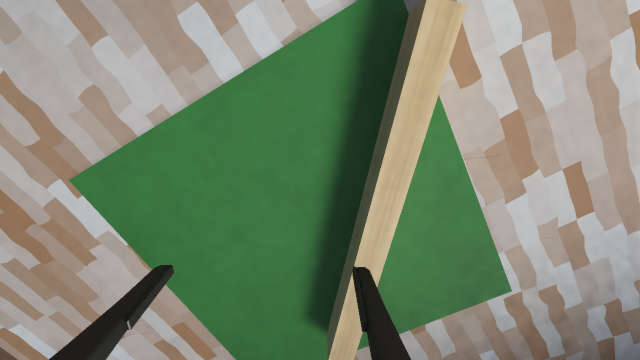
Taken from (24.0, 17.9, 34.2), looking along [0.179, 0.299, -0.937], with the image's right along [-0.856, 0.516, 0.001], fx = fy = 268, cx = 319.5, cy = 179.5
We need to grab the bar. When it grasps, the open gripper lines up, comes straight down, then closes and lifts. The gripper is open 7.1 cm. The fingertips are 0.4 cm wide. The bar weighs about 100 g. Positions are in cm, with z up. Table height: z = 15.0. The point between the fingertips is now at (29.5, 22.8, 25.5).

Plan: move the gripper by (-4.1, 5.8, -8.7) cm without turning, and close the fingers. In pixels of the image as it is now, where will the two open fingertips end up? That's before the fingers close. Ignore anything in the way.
(329, 222) and (425, 223)

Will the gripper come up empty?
No.

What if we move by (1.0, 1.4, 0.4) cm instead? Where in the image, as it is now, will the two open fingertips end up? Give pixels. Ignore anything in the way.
(172, 309) and (348, 311)

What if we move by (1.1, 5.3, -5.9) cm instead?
(259, 273) and (365, 274)

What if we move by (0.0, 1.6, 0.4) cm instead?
(194, 302) and (372, 304)
